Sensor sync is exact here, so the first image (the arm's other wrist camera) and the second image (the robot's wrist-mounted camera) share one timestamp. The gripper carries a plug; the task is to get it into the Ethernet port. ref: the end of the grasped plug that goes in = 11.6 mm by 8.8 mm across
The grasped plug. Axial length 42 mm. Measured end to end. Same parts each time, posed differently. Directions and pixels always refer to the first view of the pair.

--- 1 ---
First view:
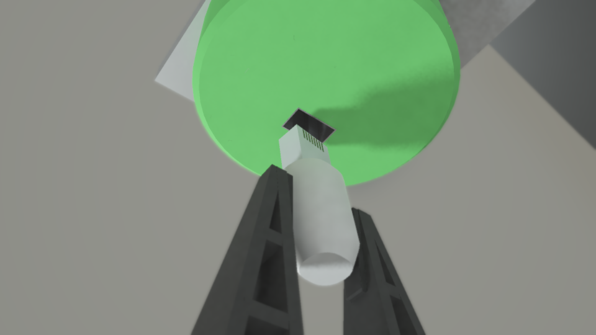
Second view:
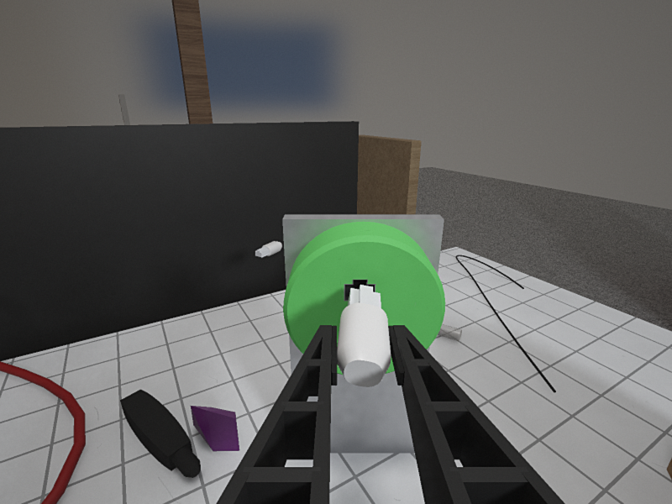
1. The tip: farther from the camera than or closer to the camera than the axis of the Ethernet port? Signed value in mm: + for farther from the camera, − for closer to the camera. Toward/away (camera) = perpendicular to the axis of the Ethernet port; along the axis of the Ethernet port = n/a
0

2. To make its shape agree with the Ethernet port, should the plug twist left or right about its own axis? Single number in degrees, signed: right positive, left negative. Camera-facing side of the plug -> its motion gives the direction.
-9
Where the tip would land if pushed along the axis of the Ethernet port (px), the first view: (302, 128)

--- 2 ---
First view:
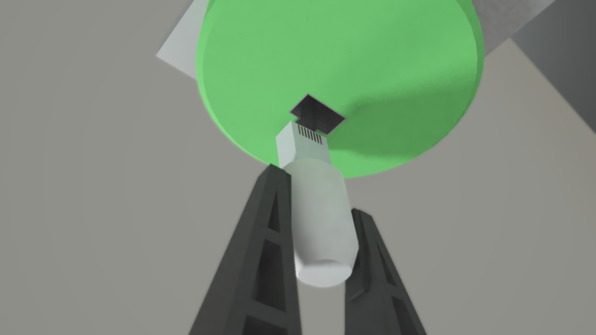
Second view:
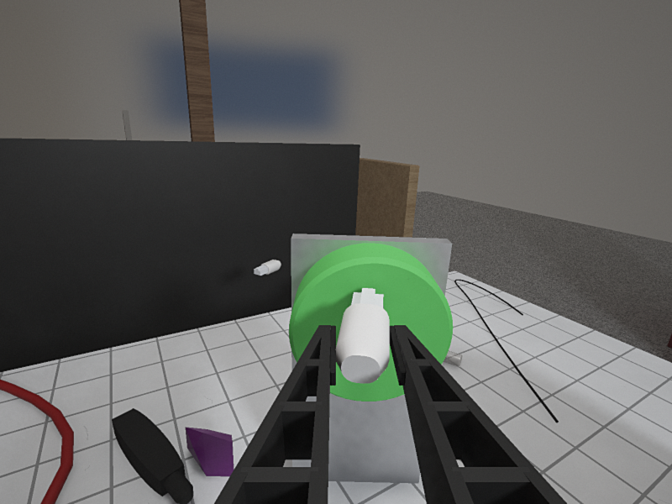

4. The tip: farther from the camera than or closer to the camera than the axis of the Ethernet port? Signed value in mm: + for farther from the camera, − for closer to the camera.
6

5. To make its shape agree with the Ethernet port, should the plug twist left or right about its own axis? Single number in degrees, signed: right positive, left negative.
1
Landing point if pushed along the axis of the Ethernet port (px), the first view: (301, 132)

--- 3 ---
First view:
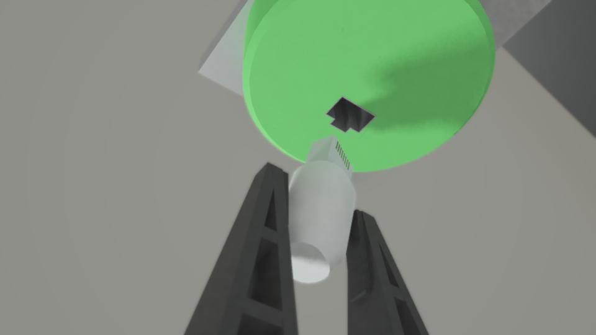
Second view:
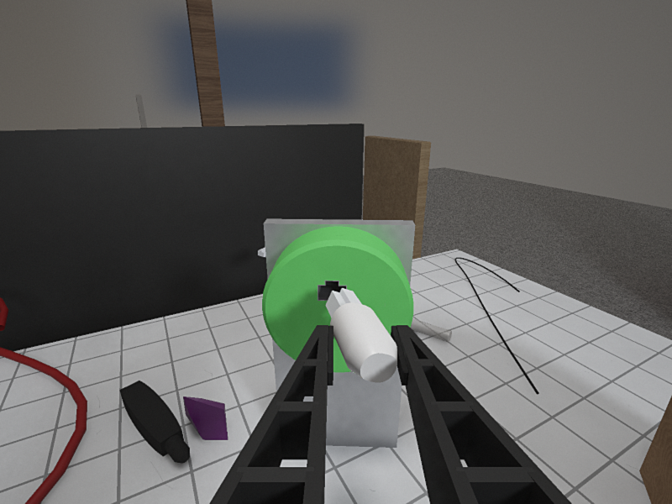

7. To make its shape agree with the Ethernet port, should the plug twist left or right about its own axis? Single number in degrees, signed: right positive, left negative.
-24
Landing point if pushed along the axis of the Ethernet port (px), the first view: (328, 118)

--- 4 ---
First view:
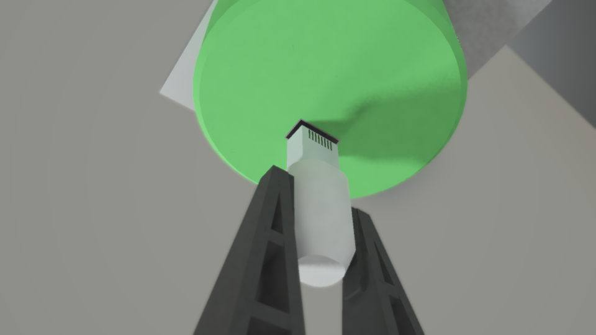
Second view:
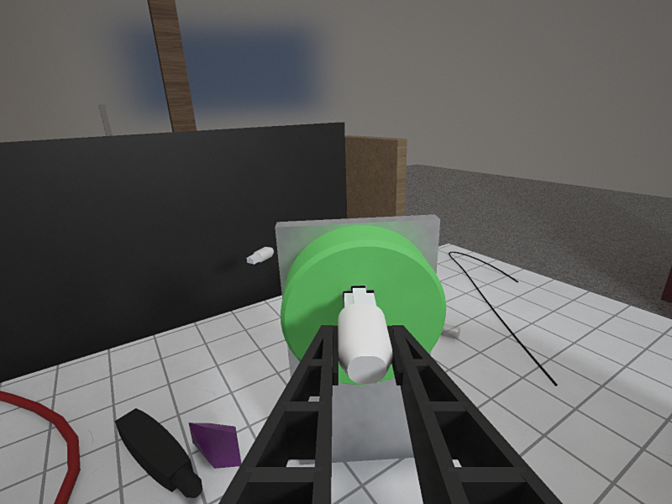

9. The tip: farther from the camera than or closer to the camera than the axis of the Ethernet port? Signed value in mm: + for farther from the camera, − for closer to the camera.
0

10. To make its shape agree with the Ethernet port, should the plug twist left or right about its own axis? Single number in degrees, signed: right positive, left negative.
-2
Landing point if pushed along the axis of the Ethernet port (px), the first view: (312, 139)
